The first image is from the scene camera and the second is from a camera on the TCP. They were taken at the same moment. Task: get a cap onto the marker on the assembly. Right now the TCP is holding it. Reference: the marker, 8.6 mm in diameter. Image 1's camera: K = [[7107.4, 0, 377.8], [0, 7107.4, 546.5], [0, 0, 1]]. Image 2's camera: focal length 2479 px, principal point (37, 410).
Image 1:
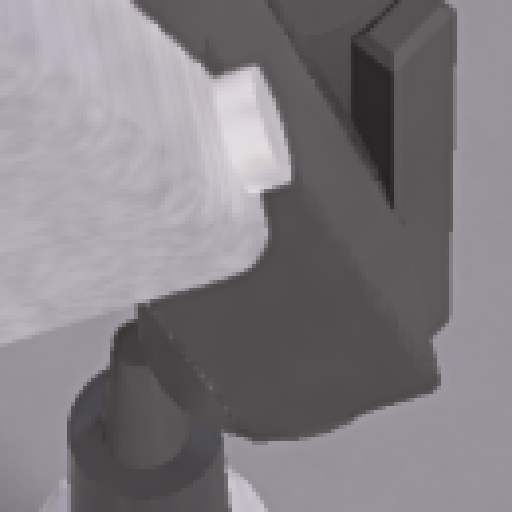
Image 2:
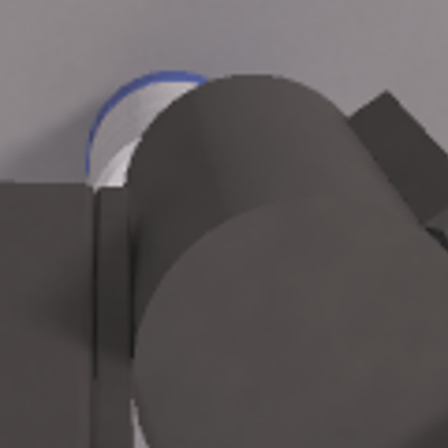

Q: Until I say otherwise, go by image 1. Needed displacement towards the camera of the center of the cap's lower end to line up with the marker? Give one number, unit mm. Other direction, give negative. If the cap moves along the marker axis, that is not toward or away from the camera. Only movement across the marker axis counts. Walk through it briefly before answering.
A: Leading end at (277, 316), marker at (138, 343)
Gap along the axis ≈ 4.8 mm
Pushed straight on, it lands at (278, 359)
Its miss has a component of 23.4 px nearer to the camera
Scale that way ≈ 18.54 px/mm
Offset = 23.4 / 18.54 = 1.3 mm
=> -1.3
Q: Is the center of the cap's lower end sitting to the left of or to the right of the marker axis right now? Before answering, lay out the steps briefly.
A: Leading end at (277, 316), marker at (138, 343)
Gap along the axis ≈ 4.8 mm
Pushed straight on, it lands at (278, 359)
Its miss has a component of 139.4 px to the right
Scale that way ≈ 20.61 px/mm
Offset = 139.4 / 20.61 = 6.8 mm
=> Right
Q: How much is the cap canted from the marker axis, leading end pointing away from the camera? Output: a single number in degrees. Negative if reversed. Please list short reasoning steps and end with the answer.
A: If it were straight, the cap would be seen about 26° from end-on
It's seen about 26° from end-on
Its tail end leans 26 - 26 = 0°
=> 0
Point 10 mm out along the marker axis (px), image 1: (132, 250)
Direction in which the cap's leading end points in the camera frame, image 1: [0.00, 0.41, 0.91]
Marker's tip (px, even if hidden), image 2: (199, 300)
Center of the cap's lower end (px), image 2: (249, 200)
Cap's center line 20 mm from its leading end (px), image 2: (275, 273)
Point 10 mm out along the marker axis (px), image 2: (207, 340)
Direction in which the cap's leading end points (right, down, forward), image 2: [0.02, -0.25, 0.97]
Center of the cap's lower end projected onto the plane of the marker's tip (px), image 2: (244, 186)
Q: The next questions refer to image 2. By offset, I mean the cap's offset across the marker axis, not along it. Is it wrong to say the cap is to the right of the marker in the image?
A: No
